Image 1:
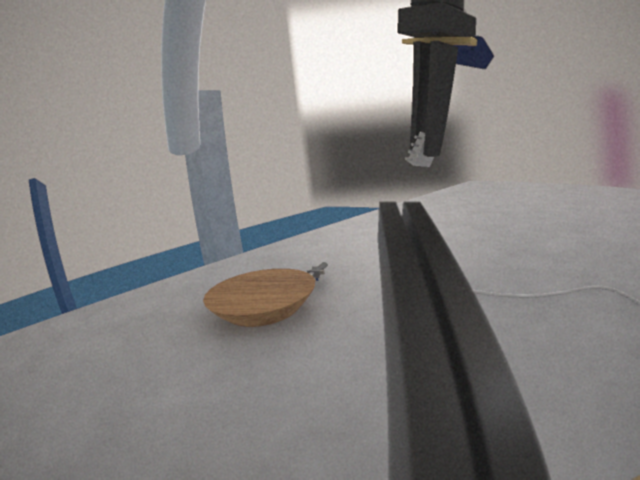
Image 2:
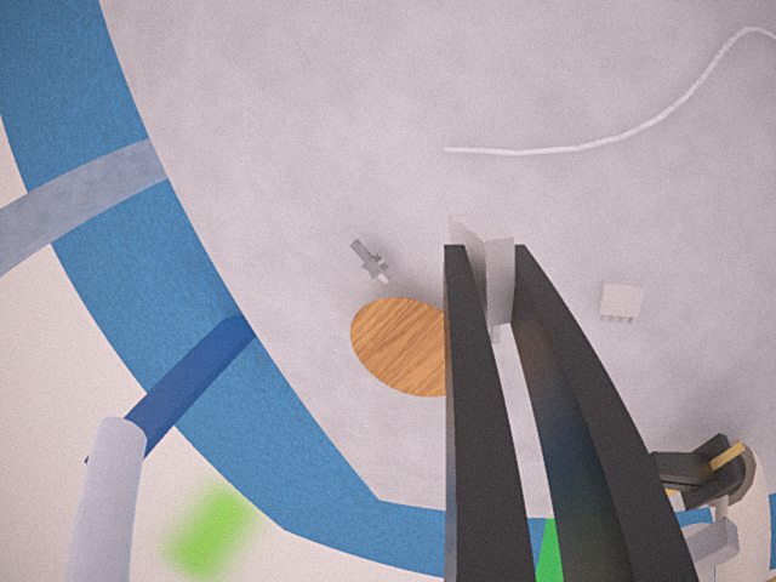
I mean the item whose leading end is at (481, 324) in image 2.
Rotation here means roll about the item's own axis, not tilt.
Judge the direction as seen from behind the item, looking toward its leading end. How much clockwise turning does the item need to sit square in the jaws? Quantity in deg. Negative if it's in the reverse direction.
13

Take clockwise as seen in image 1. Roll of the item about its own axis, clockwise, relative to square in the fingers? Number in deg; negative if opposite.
13
